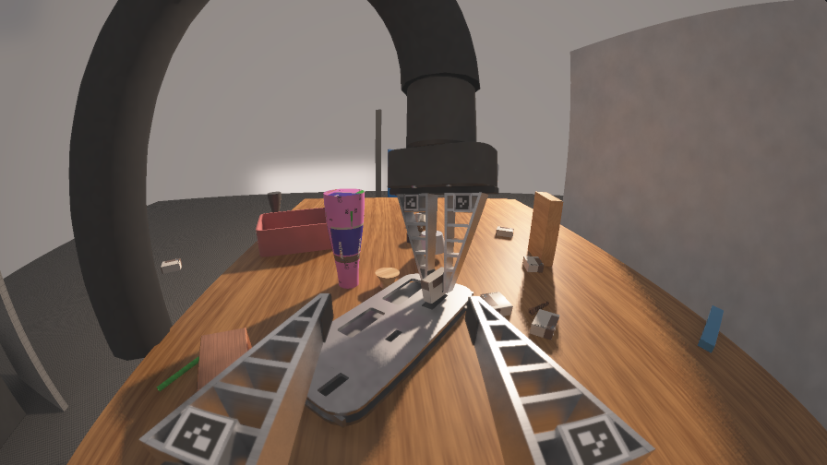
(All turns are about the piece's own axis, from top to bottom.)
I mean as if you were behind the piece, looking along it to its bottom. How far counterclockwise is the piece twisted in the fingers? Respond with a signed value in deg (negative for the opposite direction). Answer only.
-15
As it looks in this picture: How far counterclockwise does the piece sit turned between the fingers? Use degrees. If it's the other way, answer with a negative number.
-15
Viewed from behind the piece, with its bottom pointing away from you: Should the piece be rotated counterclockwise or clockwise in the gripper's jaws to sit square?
counterclockwise
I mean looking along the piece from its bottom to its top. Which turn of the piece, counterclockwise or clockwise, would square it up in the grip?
clockwise
